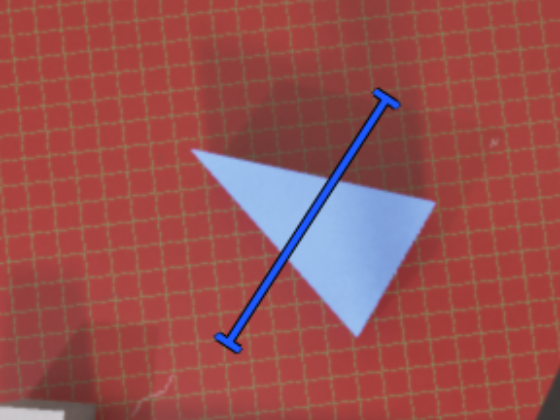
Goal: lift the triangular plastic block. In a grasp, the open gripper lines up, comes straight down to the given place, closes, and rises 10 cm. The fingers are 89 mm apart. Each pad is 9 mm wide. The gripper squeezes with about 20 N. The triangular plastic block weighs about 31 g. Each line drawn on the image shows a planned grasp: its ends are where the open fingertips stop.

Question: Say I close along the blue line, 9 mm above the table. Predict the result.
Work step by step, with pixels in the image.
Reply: Open fingertips: (228, 342) and (386, 98)
Way in: clear.
The fingers overlap it by 13 mm from their tips.
Width at the pads: 26 mm
Once gripped, the pads press on it about 20° from head-on.
Weight: about 31 g
Center of mass: (329, 235), 8 mm horizontally from the middle of where it's gripped
The pads can hold that.
Answer: It's held firmly, and lifts cleanly.
